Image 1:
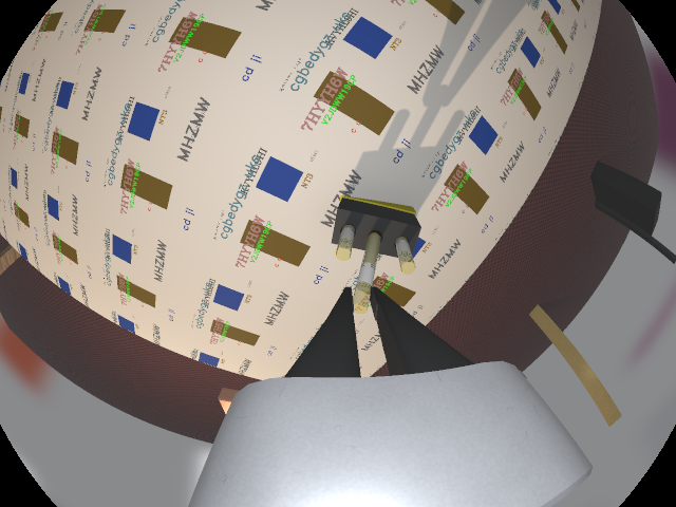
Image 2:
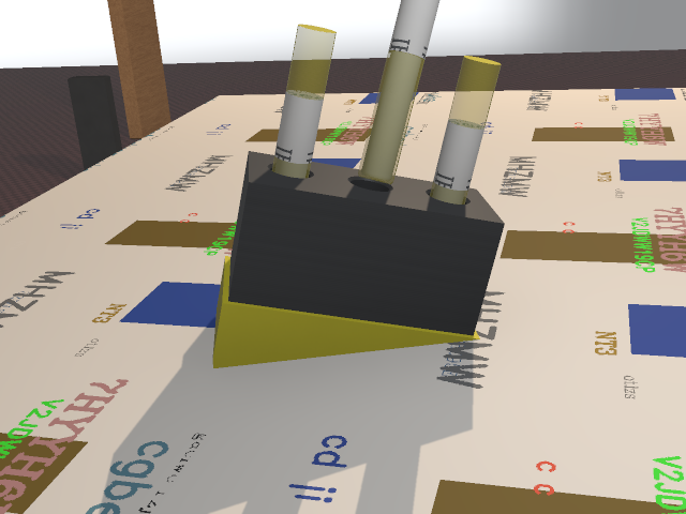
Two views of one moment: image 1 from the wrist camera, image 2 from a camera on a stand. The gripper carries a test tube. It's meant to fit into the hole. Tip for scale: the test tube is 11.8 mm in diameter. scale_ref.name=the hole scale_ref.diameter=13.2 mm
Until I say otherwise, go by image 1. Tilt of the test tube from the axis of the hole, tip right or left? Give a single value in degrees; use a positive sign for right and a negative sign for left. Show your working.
Tip at (374, 237)
50 mm back along its center line: (366, 275)
If it were straight, that would be at (375, 264)
The difference has a component of 9.8 px left
At about 1.31 px/mm, that's 9.8 / 1.31 = 7.5 mm
Its rear end leans asin(7.5 / 50) = 9° that way, so its tip points right
=> 9
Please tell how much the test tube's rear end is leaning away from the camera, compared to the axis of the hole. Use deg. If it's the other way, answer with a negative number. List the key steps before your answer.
If it were straight, the test tube would be seen about 24° from end-on
It's seen about 38° from end-on
Its rear end leans 38 - 24 = 14° farther from the camera, so its tip points closer to the camera
=> 14
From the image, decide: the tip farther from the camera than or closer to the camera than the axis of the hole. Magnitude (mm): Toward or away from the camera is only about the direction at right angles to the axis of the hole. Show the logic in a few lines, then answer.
Image 1: tip at (374, 237), hole at (375, 237)
Image 2: tip at (374, 180), hole at (370, 183)
Let g be the gap along the axis, d the offset away from image 1's camera, and s the offset to the right in image 1
s ≈ -0.7 mm
In image 1 it looks -0.5 mm out along the axis: 0.41 g + 0.91 d = -0.5
In image 2 it looks 1.3 mm out along the axis: 0.97 g + 0.23 d - 0.12 s = 1.3
Solving: g = 1.5 mm, d = -1.2 mm
=> 1.2 mm closer
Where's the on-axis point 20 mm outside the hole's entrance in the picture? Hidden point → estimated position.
(375, 247)
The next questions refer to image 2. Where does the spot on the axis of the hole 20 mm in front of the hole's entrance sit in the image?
(383, 123)
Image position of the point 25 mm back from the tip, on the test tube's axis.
(394, 104)
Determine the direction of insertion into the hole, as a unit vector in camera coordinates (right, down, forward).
[-0.19, 0.92, 0.34]
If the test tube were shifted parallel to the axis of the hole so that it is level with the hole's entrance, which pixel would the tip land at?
(373, 185)
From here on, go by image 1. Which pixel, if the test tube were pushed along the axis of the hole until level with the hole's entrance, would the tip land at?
(374, 236)
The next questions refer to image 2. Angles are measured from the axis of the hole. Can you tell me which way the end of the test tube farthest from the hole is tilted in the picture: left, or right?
Right
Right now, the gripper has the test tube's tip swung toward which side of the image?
Left
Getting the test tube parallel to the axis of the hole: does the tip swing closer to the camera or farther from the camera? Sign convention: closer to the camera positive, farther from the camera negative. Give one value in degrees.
-16
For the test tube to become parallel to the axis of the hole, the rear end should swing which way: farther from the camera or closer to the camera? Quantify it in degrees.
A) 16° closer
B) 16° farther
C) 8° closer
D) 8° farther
A
